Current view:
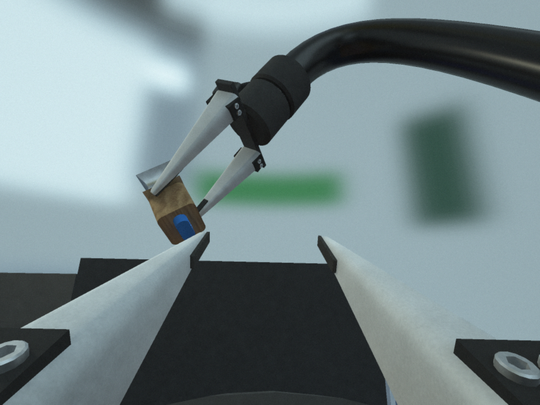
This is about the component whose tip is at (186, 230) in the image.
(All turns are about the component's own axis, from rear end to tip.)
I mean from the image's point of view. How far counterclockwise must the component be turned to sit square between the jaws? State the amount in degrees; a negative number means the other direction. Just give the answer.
+10
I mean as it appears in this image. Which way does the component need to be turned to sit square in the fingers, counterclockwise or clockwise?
Counterclockwise
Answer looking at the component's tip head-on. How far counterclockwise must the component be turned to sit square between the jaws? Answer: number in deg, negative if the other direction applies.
+10
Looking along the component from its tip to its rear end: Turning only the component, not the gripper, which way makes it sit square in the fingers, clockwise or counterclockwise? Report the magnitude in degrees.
Counterclockwise, 10 deg
